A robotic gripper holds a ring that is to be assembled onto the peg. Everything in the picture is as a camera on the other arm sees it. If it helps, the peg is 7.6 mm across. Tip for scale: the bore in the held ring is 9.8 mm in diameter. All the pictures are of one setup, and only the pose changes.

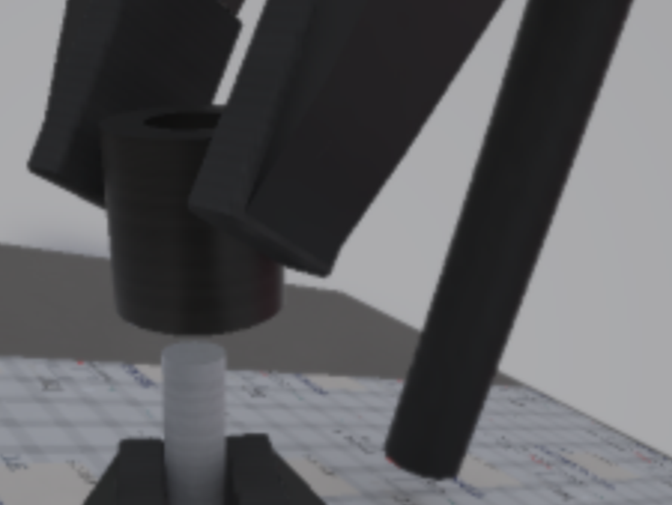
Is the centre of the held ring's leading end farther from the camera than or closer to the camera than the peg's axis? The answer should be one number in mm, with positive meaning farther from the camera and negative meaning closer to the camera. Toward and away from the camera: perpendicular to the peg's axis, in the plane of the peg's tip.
-5.2

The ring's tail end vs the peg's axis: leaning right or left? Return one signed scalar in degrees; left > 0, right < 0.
2

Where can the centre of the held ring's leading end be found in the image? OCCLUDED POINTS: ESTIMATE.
(200, 302)

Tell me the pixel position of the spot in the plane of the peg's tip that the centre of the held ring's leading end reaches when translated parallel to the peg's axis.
(200, 369)

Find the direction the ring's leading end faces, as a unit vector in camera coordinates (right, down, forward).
[0.02, 0.91, 0.42]

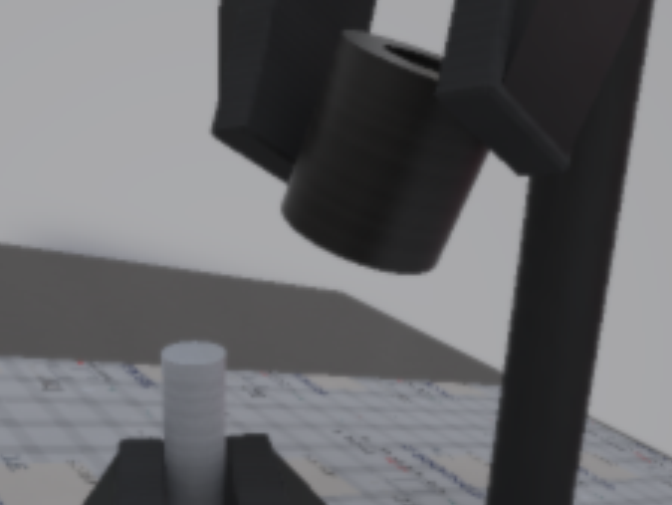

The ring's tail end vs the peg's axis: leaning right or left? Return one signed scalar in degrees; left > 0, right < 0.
-17

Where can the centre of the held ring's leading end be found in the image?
(358, 235)

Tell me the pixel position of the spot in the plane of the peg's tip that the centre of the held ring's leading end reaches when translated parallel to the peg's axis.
(350, 354)

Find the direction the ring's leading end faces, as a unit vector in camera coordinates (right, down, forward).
[-0.29, 0.83, 0.48]

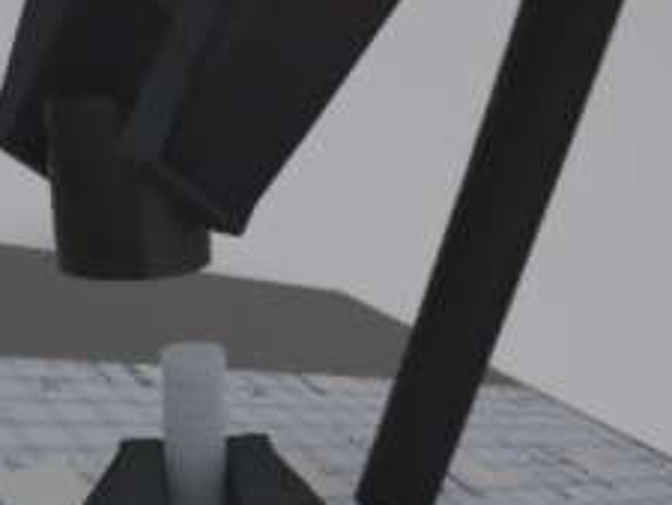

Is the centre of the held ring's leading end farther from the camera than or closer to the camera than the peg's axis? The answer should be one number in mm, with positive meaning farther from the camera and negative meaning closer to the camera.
6.4

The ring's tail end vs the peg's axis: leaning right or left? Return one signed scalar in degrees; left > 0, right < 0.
1

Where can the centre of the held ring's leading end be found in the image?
(135, 265)

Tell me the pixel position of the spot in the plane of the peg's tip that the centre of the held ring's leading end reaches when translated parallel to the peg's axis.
(137, 335)

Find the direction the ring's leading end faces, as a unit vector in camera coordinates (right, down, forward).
[0.03, 0.96, 0.29]

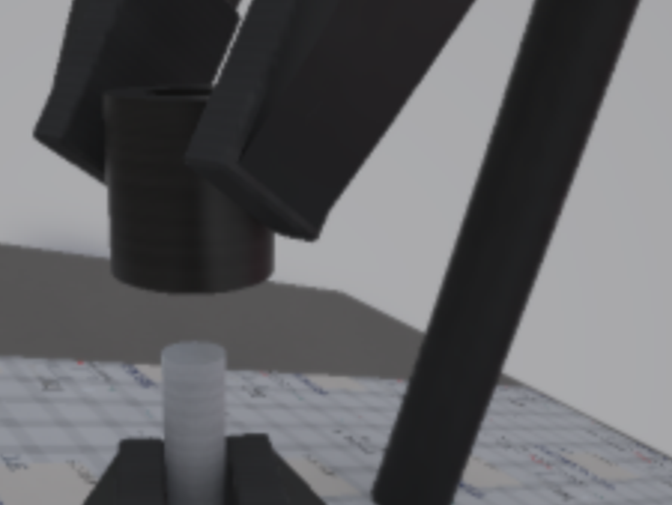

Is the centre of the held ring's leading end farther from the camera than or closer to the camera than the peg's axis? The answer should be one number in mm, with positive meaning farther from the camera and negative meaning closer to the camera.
0.0

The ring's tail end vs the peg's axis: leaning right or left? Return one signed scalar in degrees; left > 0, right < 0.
0

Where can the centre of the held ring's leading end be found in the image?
(193, 270)

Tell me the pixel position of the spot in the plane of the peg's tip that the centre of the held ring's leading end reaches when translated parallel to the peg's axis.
(193, 352)

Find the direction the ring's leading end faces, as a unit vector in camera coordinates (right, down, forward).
[-0.01, 0.93, 0.36]

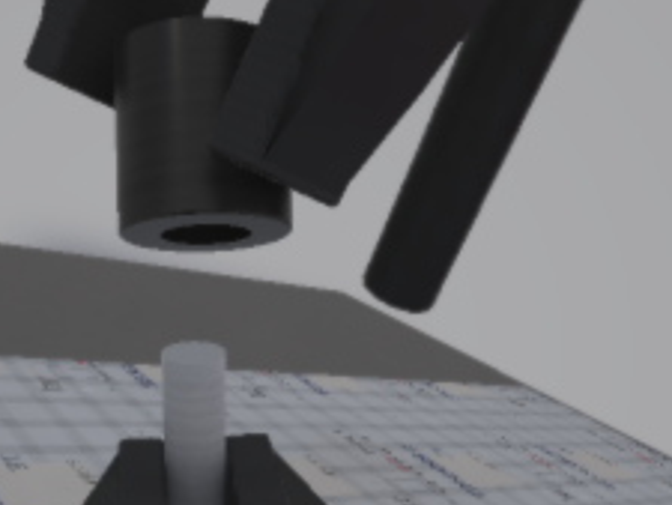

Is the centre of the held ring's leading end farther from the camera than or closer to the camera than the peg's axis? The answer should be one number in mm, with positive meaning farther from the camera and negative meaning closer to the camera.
-5.2

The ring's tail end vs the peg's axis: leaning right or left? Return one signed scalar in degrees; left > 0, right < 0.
1

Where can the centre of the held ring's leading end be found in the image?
(205, 234)

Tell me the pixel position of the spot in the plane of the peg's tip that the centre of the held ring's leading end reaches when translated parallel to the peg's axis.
(206, 369)

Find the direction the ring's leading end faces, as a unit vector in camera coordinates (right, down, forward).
[0.04, 1.00, -0.09]

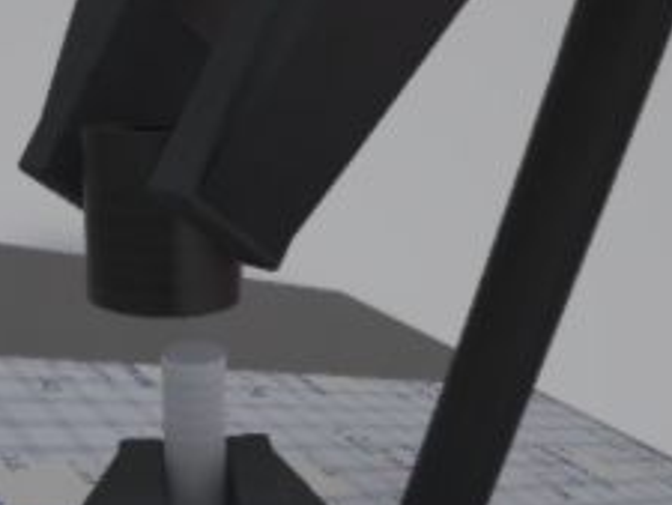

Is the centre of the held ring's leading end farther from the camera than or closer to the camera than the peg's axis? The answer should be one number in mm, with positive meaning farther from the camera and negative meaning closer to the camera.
3.7

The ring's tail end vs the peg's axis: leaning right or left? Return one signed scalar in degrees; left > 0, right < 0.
-1

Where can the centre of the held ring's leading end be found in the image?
(165, 297)

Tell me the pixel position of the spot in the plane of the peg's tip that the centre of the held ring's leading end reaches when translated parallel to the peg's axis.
(166, 342)

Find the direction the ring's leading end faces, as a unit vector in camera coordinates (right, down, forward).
[-0.02, 0.95, 0.32]

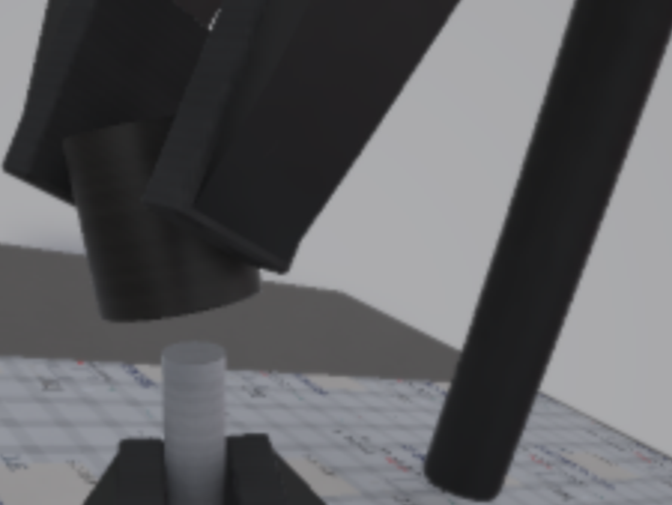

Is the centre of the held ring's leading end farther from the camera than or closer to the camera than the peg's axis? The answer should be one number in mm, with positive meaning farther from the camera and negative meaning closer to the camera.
-2.8

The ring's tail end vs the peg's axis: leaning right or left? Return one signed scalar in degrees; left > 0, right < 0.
10

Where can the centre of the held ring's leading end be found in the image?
(181, 303)

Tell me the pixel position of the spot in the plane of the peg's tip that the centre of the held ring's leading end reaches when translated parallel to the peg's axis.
(182, 361)

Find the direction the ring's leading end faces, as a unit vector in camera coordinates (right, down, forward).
[0.17, 0.96, 0.21]

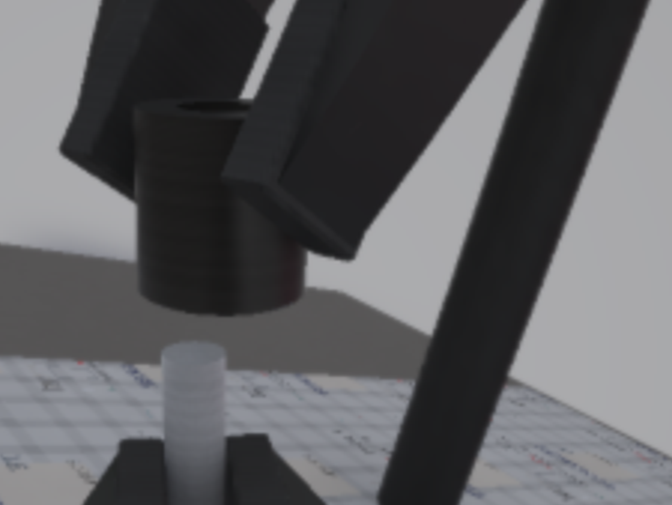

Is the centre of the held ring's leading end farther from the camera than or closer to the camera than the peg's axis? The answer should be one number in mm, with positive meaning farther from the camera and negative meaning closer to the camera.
-3.3

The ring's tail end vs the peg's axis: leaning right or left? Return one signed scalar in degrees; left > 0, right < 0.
-1

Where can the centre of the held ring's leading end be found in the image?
(221, 288)

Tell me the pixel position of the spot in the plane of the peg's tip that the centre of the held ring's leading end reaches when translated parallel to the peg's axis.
(221, 363)

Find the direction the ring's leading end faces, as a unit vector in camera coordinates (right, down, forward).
[-0.02, 0.93, 0.38]
